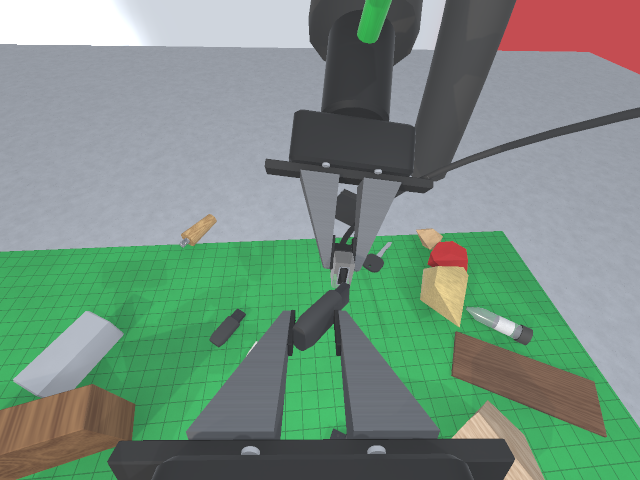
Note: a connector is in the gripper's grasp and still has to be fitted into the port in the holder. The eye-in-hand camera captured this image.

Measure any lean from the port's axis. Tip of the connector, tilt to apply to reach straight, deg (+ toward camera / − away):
11°
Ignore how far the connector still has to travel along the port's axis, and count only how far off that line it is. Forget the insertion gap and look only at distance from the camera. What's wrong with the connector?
Too close to the camera.
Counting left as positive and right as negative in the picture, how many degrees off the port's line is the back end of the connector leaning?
33°
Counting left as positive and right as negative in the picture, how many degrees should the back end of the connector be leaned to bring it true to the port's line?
-33°
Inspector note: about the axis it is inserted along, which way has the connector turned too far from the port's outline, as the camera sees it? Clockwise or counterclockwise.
counterclockwise
